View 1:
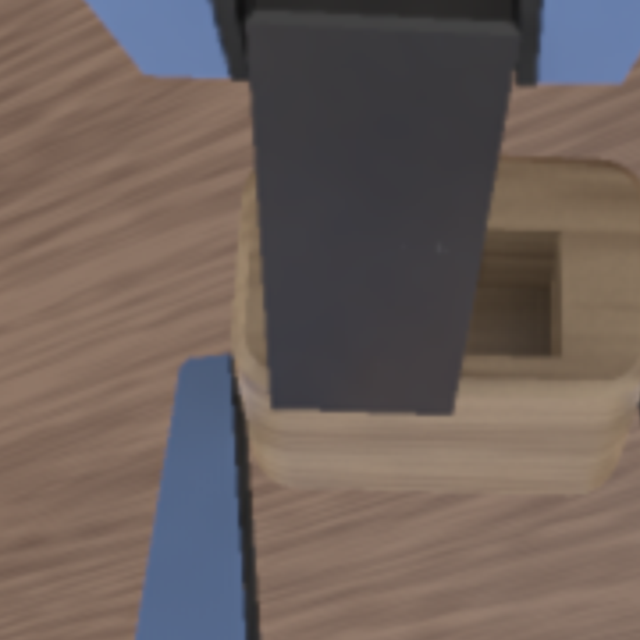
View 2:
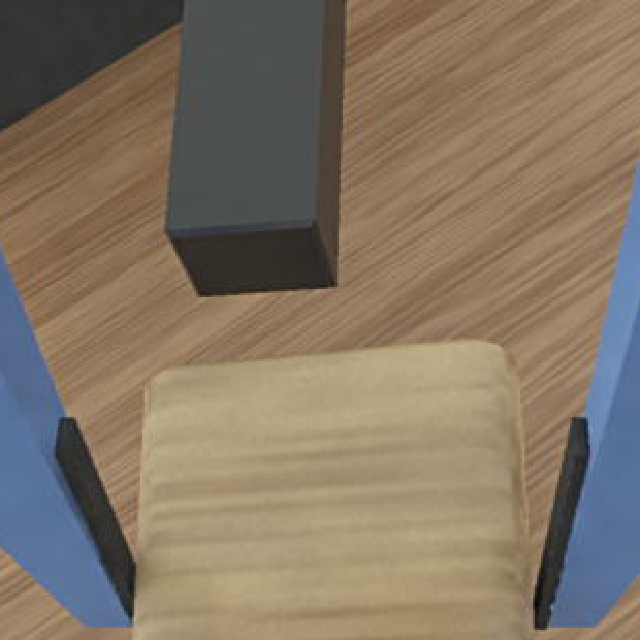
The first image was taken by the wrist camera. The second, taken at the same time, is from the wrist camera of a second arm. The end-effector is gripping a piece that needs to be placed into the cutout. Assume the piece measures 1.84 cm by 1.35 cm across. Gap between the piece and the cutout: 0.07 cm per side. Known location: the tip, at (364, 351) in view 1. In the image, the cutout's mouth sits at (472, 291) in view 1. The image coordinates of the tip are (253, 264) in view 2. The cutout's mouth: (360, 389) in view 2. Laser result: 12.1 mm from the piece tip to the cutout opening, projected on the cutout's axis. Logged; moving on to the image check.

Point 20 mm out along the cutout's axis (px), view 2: (359, 256)
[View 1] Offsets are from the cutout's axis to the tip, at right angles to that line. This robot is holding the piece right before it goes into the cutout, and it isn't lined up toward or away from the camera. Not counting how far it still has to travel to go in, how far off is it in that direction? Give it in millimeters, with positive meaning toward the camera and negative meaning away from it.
+12 mm
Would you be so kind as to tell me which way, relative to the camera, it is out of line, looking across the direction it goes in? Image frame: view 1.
Toward the camera
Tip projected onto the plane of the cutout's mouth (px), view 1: (365, 389)
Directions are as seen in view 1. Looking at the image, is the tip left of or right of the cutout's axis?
Left
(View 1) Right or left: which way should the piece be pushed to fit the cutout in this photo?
It should be pushed to the right.
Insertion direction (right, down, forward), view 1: [-0.05, 0.47, 0.88]
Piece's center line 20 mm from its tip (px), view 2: (261, 131)
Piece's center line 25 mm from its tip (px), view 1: (370, 255)
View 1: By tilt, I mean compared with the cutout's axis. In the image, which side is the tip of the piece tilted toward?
Left
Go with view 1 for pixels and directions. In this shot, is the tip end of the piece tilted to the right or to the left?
It's tilted to the left.
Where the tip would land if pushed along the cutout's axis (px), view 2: (251, 350)
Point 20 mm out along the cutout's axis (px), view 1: (480, 220)
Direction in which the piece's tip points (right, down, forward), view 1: [-0.08, 0.48, 0.87]
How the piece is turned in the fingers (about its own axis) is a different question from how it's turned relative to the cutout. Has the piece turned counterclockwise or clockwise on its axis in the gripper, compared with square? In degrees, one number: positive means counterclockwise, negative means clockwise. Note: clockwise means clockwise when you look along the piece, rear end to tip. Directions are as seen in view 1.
0
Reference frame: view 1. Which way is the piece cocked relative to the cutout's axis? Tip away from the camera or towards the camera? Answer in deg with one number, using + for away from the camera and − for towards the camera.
-1
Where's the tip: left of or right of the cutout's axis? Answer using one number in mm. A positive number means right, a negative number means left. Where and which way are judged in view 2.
-14
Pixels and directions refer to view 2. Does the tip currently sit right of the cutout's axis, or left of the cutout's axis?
Left
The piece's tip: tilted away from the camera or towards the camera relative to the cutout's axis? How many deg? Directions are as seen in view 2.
1° towards
